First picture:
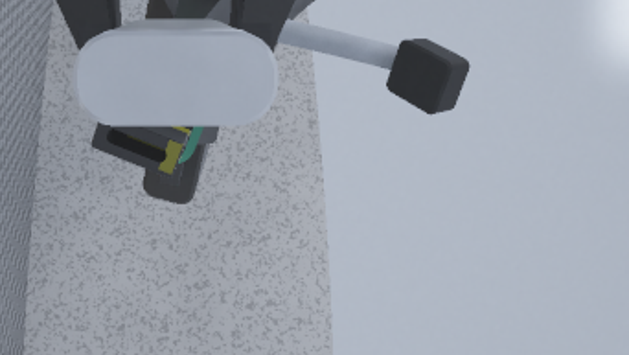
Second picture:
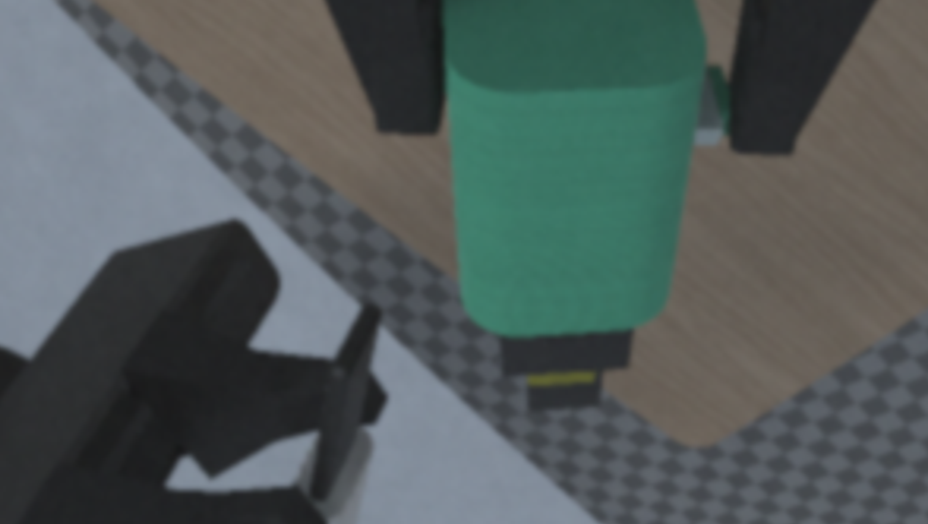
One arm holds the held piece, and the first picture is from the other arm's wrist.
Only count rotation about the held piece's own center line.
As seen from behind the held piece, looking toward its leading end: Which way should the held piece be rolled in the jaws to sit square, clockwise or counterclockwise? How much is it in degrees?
8° clockwise
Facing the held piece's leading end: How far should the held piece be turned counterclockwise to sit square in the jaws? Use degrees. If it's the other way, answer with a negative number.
8
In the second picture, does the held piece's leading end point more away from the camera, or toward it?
away
